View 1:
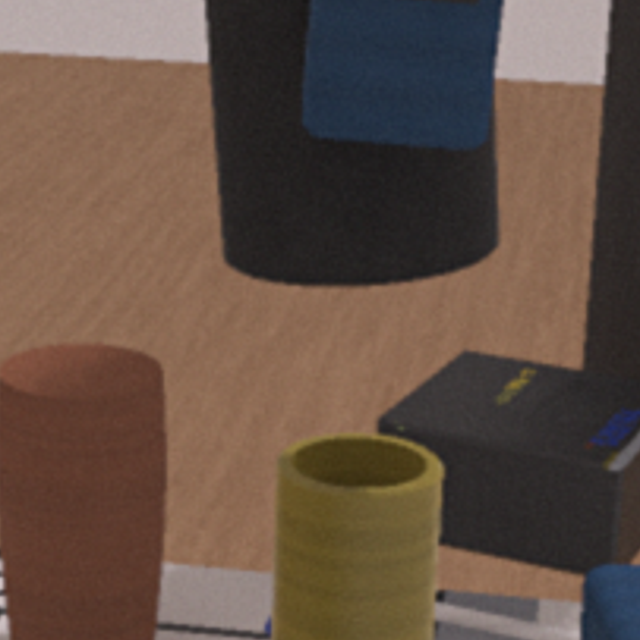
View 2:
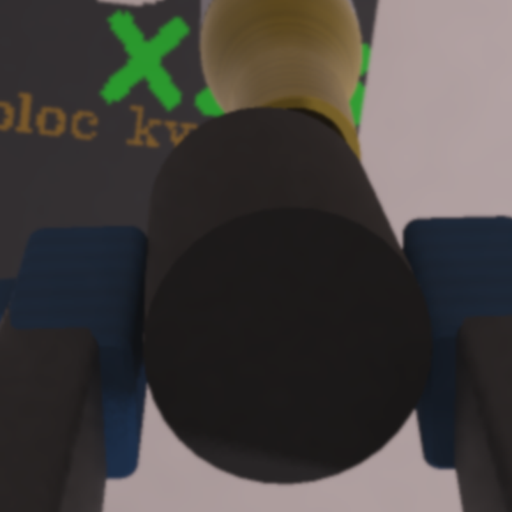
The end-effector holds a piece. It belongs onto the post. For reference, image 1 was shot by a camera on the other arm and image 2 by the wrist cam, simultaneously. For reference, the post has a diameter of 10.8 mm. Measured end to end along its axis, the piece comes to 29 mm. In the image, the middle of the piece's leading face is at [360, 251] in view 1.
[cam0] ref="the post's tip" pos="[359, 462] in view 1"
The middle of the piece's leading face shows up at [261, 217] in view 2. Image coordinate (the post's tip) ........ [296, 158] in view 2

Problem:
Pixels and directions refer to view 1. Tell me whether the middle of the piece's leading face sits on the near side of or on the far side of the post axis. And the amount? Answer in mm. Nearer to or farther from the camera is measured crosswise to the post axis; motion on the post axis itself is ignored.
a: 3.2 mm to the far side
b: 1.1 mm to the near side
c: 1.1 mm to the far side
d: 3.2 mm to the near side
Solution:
d

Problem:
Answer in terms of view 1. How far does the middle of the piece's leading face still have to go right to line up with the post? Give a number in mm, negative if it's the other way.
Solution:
0.4

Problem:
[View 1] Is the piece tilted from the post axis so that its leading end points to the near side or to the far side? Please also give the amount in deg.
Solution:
Near side, 2 degrees
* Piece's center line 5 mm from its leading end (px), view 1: [356, 170]
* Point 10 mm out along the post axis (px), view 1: [365, 315]
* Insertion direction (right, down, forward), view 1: [-0.02, 0.94, 0.34]
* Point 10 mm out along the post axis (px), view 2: [301, 199]
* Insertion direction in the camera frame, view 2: [-0.05, -0.26, 0.96]
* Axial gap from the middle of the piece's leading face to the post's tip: 15.2 mm
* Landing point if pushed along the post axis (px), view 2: [257, 153]
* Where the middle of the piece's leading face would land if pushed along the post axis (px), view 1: [351, 480]

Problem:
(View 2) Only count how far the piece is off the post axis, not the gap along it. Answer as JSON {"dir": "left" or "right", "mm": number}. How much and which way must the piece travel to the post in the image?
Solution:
{"dir": "right", "mm": 3.1}
